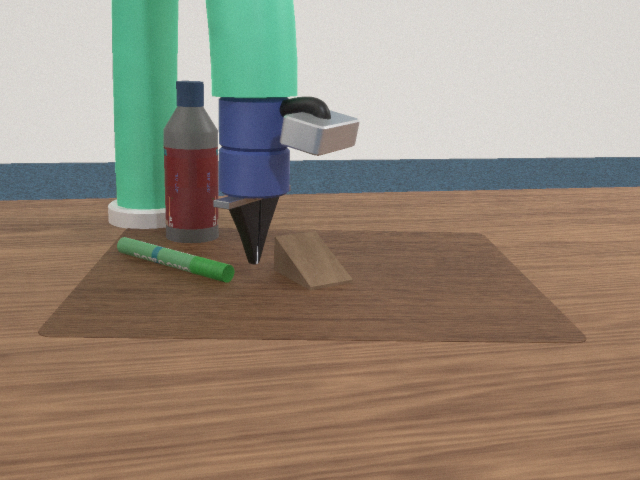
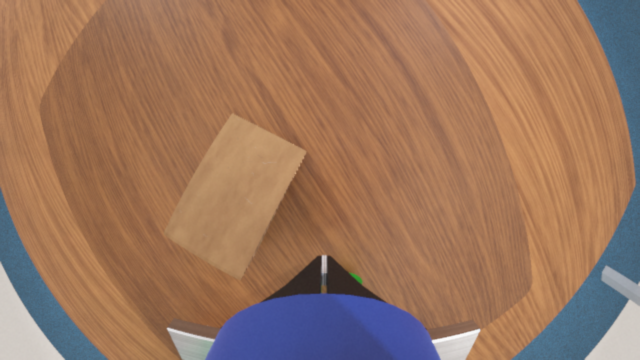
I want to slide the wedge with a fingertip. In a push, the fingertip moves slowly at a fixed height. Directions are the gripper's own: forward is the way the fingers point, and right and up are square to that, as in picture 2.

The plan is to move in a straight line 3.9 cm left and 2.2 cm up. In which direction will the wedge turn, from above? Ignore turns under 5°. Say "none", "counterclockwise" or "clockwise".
none

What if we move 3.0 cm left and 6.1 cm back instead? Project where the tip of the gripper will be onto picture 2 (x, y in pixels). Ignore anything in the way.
(224, 349)

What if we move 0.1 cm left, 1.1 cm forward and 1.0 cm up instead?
(323, 234)

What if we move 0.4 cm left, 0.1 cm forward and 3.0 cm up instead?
(314, 203)
